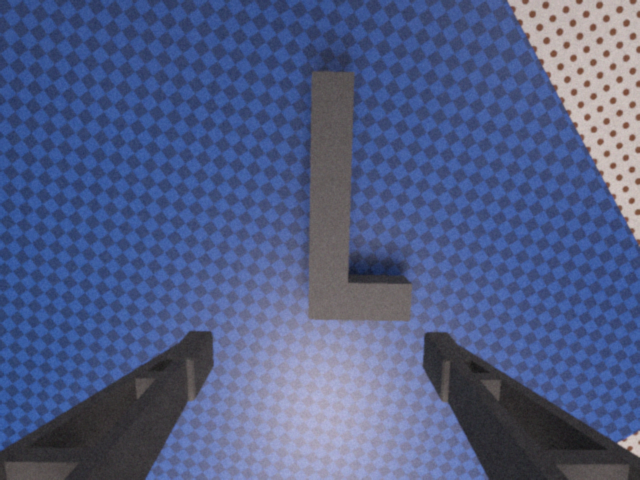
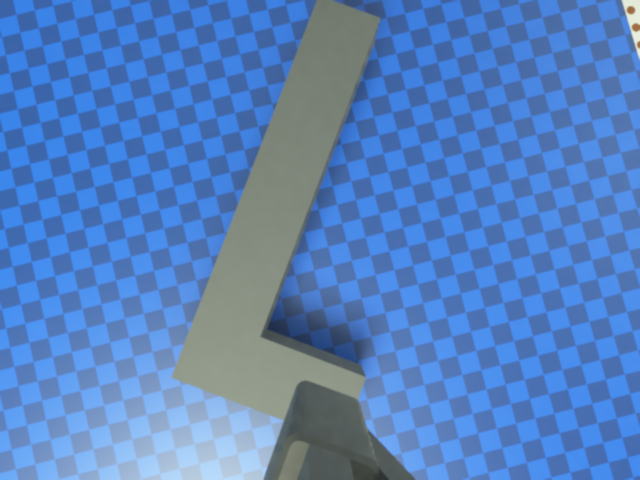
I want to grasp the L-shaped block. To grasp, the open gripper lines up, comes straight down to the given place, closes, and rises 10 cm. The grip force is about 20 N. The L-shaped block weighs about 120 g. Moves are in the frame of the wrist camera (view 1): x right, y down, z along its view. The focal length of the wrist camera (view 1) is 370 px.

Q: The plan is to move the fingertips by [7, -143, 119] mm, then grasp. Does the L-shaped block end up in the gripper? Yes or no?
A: Yes

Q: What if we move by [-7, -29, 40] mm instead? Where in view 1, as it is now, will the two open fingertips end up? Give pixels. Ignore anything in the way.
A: [223, 257] and [382, 258]

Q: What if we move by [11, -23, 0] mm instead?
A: [246, 280] and [456, 281]
